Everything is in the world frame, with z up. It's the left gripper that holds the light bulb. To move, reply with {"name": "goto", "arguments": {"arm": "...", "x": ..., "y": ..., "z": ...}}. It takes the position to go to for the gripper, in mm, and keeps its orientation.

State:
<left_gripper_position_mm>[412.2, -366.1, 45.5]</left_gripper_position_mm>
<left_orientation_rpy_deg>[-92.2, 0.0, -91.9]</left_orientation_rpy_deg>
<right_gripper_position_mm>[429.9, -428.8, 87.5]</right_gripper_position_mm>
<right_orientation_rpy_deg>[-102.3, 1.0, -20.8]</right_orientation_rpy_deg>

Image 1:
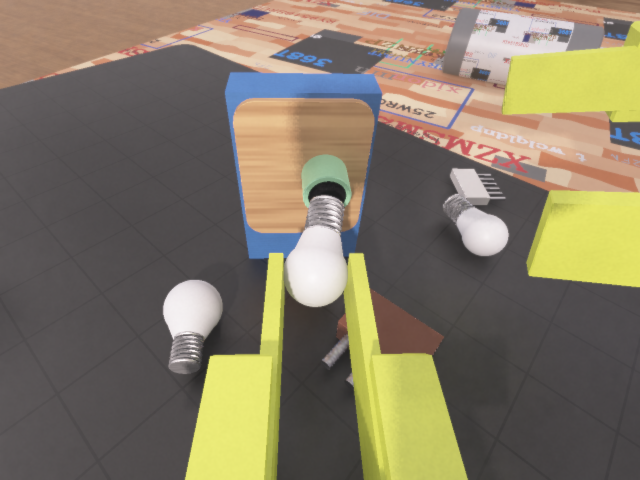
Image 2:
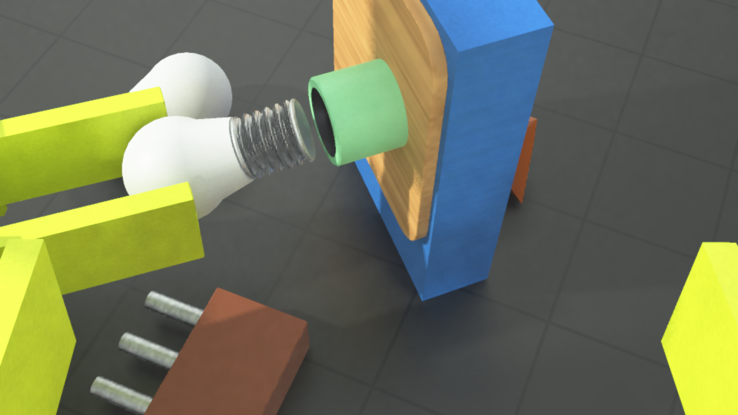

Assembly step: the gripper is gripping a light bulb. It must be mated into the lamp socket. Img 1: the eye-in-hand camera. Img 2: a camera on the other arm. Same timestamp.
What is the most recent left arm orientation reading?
[-92.2, 0.0, -91.9]
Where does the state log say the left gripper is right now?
[412.2, -366.1, 45.5]
